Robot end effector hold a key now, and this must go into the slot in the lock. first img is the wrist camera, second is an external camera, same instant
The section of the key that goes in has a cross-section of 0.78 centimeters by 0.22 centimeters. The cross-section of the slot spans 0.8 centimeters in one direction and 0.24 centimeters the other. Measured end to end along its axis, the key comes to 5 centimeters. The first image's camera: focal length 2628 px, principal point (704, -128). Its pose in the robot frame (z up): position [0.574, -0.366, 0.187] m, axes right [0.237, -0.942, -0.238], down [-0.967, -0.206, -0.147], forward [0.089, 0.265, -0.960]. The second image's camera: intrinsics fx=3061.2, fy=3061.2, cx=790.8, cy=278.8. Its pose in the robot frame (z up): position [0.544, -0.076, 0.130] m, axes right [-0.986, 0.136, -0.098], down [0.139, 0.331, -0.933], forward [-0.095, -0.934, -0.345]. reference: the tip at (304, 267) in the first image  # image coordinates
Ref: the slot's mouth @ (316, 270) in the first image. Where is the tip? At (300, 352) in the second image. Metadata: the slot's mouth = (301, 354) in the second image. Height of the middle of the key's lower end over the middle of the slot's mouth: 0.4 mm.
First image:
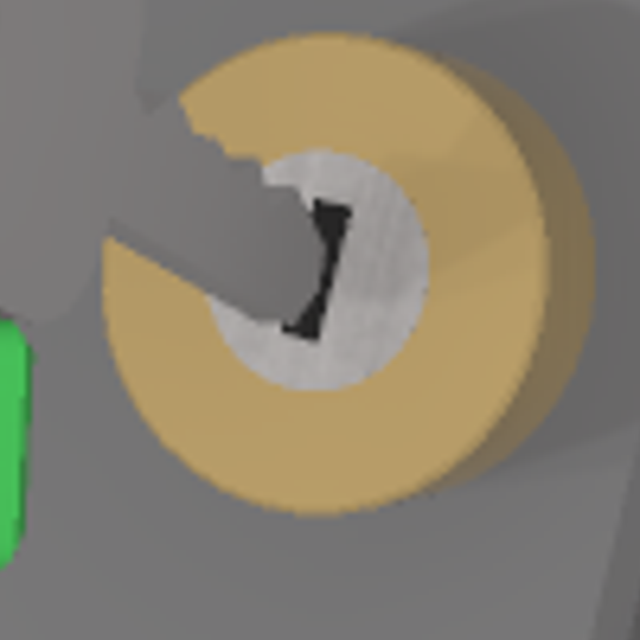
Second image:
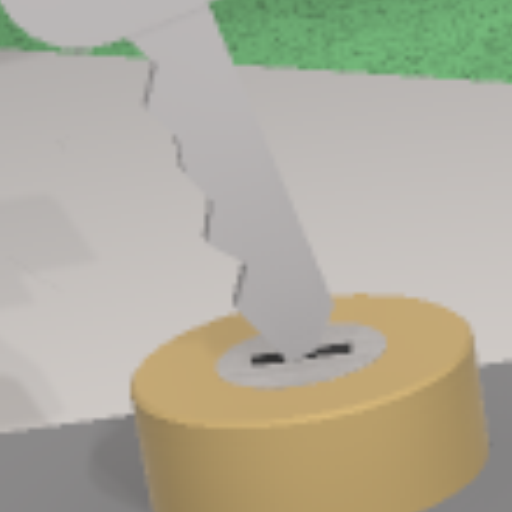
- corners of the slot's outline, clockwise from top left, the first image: (315, 197), (352, 207), (318, 343), (280, 332)
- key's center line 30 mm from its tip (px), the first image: (91, 126)
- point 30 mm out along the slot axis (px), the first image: (73, 269)
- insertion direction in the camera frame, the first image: [0.24, 0.15, 0.96]
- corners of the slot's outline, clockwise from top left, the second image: (252, 356), (351, 342), (351, 353), (251, 367)
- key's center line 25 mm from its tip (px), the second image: (181, 72)
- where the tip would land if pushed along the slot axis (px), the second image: (301, 357)
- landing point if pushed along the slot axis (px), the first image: (307, 267)
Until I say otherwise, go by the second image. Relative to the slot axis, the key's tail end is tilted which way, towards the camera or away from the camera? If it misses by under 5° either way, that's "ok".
ok
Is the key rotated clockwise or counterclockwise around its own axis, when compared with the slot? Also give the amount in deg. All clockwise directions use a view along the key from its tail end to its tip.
counterclockwise, 11°
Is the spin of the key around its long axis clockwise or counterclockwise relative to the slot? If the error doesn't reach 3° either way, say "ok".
counterclockwise
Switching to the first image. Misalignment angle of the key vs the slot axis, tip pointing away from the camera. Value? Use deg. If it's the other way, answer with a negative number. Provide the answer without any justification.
+2
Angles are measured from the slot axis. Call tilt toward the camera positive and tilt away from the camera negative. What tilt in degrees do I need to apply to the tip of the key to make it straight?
+2°
